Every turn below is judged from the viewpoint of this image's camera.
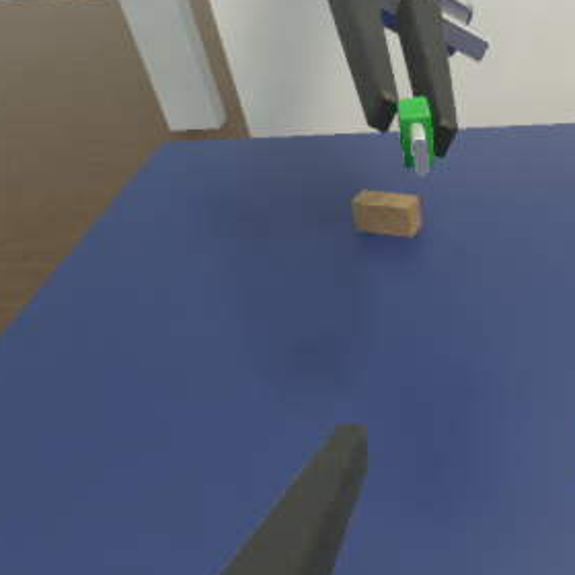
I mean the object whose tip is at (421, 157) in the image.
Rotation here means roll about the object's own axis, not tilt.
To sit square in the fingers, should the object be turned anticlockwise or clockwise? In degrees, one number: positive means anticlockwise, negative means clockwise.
-31

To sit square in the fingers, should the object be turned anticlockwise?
No
